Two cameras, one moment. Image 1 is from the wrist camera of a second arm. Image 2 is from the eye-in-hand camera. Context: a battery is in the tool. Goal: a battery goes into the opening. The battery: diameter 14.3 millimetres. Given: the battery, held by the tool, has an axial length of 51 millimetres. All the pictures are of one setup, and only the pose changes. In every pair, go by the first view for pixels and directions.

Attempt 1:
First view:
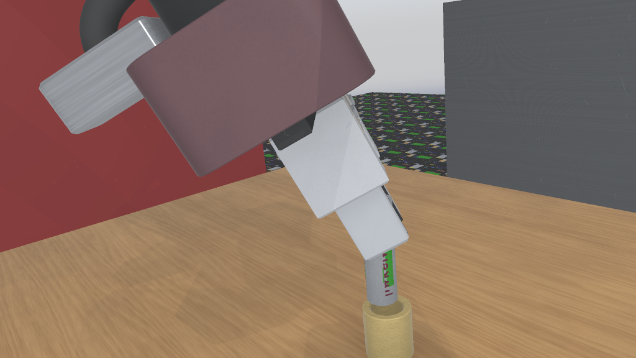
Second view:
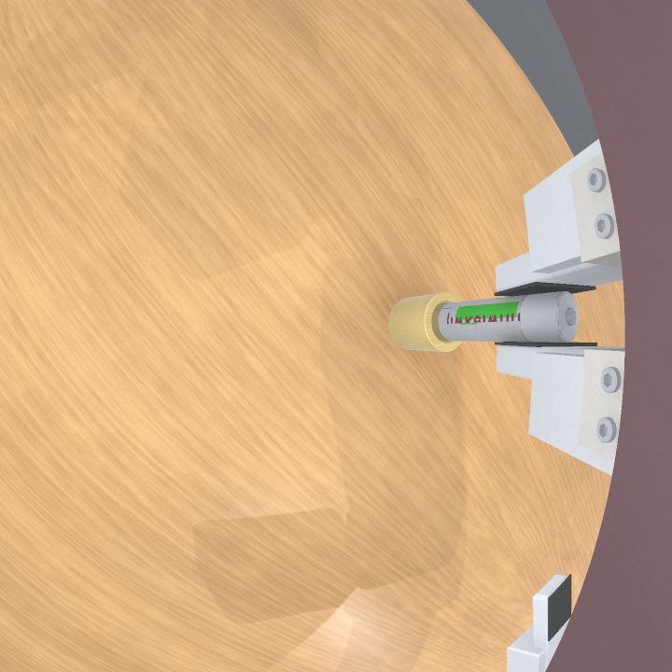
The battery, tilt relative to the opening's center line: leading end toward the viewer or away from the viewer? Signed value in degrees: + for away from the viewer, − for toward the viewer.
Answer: 0

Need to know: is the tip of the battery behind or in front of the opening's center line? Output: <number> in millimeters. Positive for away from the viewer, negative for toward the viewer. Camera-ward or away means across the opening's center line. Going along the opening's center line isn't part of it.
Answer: -0.2

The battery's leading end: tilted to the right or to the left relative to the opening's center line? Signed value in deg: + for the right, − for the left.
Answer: 0

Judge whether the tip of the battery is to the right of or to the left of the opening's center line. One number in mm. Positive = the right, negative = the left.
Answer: -1.7
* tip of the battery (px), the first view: (382, 298)
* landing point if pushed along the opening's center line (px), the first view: (383, 306)
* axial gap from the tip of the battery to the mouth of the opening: 4.2 mm

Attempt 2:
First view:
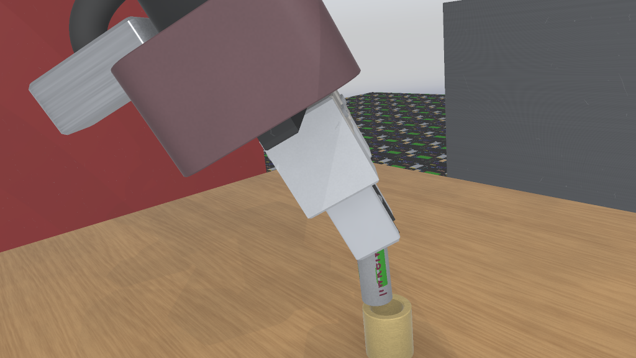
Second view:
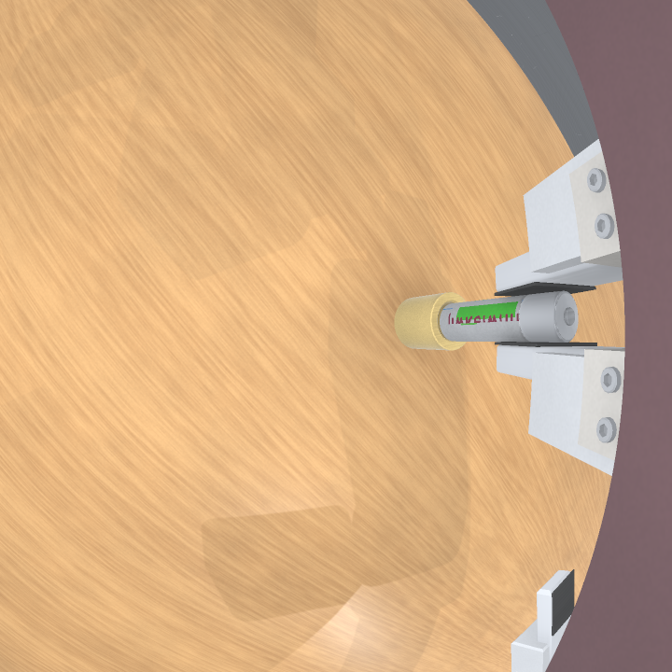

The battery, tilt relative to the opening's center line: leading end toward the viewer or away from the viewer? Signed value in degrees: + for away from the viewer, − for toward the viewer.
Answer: 0

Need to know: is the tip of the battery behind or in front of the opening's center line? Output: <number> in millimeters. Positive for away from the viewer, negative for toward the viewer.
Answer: -0.9

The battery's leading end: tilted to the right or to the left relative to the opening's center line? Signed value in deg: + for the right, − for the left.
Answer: 2

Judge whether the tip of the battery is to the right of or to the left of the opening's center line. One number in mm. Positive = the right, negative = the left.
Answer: -4.2
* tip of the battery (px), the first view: (377, 298)
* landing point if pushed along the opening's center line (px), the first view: (377, 307)
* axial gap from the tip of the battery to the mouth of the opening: 4.6 mm

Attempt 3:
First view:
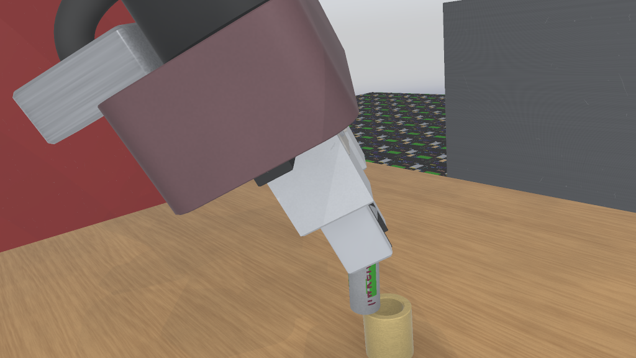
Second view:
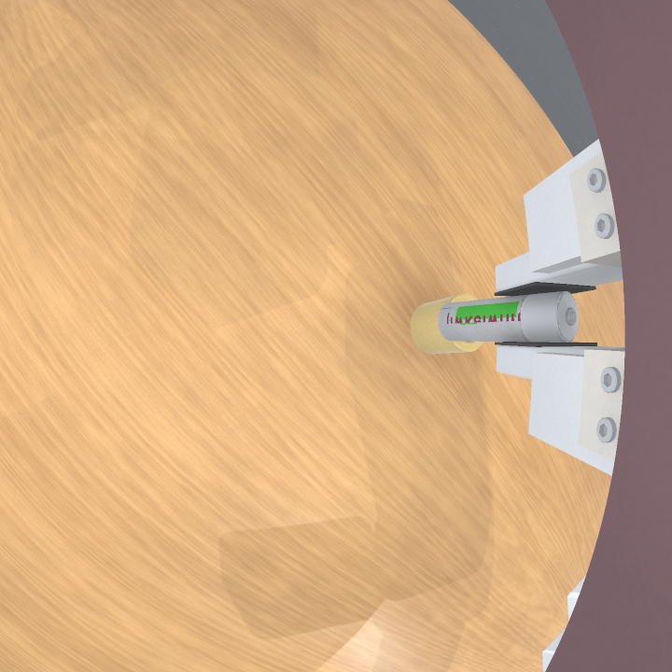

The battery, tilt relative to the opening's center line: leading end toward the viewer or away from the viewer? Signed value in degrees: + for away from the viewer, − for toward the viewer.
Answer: 4

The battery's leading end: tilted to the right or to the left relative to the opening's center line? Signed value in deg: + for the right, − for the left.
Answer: -2

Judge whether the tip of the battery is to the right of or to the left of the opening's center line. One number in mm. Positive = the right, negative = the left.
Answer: -10.1
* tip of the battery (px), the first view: (365, 306)
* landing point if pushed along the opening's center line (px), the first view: (365, 307)
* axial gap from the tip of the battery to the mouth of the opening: 0.7 mm

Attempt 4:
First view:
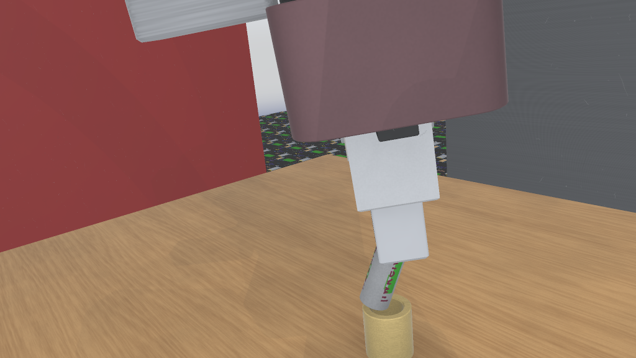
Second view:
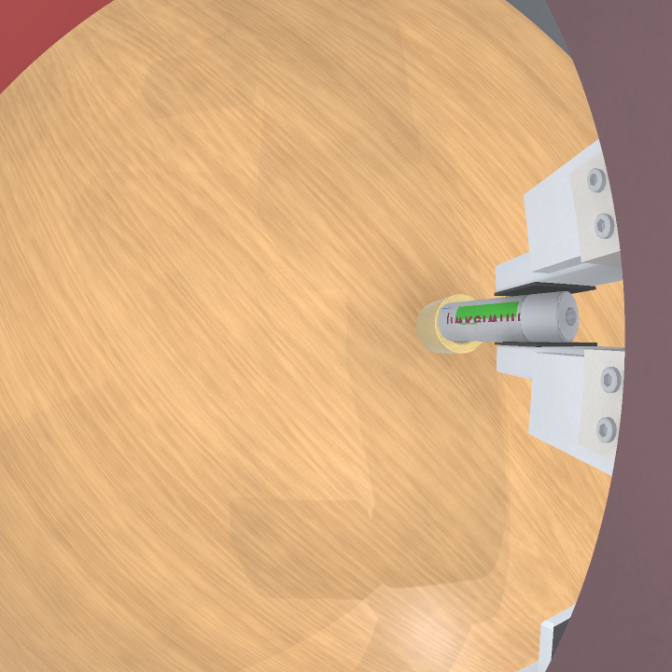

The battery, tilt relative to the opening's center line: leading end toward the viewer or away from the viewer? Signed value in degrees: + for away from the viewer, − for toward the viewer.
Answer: 1

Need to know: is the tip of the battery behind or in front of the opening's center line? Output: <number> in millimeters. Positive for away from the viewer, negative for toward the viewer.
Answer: 0.1

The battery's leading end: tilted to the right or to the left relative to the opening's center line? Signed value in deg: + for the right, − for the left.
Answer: -20

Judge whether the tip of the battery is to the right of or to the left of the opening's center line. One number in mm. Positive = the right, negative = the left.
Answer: -5.8
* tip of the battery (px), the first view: (373, 301)
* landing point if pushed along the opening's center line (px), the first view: (374, 306)
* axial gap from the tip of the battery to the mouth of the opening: 2.4 mm

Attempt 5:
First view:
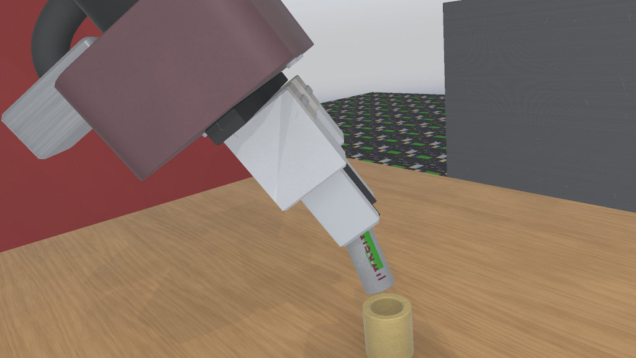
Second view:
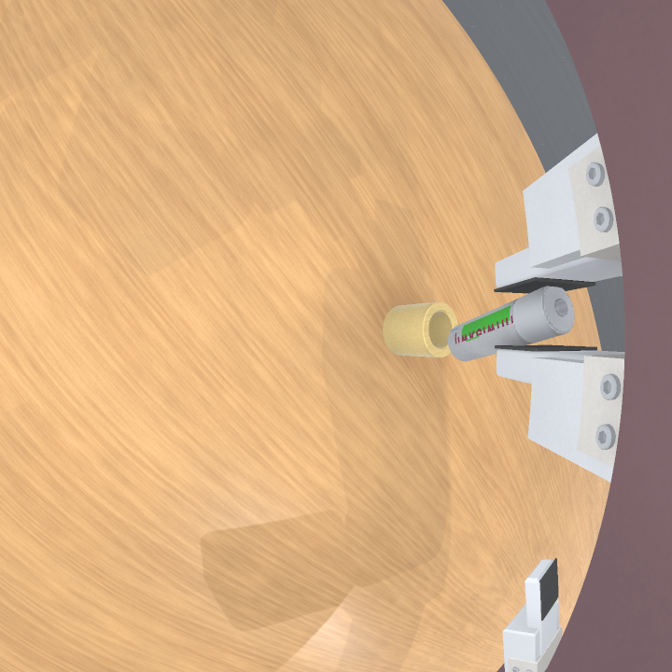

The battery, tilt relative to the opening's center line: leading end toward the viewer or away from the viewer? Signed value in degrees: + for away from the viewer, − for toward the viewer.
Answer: -11

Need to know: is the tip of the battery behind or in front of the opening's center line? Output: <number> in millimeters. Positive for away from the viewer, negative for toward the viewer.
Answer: -5.5

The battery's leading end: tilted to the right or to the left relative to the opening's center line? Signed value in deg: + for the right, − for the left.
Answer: 19

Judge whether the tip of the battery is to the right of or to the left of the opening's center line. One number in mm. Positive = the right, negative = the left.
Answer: -2.3
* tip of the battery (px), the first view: (380, 287)
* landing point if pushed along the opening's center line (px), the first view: (382, 312)
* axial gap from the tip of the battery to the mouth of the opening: 13.1 mm
